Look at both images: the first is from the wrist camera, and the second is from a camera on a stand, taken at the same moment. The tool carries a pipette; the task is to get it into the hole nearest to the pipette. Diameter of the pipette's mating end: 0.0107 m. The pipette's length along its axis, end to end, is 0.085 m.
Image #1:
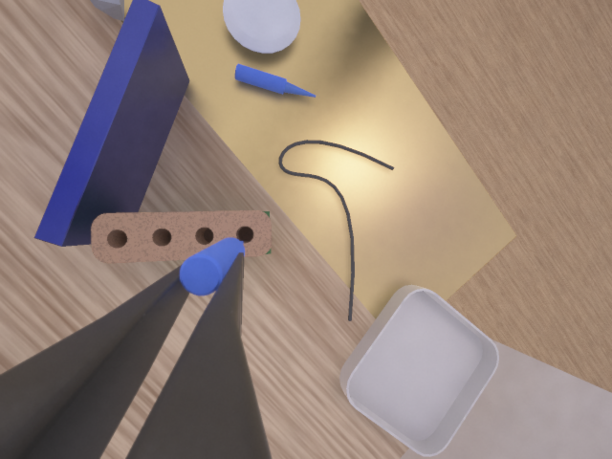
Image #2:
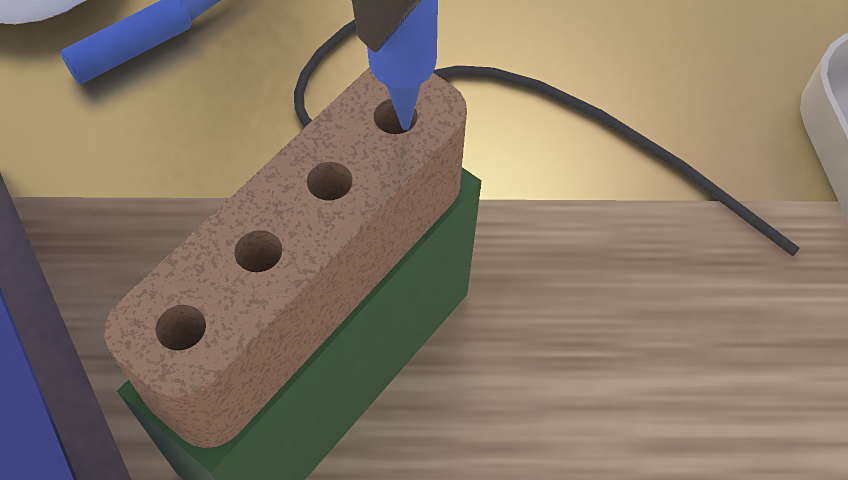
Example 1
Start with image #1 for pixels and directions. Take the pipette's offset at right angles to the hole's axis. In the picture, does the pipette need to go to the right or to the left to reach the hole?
It needs to go to the right.
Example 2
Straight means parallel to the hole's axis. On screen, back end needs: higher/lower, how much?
Higher, 6°
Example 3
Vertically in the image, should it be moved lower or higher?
Higher
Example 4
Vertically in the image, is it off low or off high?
Low
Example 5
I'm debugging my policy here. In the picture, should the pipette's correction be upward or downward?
Upward
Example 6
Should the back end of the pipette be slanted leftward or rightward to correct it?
It should be slanted rightward.
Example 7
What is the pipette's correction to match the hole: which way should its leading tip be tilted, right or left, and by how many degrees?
Left, 8 degrees
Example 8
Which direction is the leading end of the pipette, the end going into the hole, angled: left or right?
right
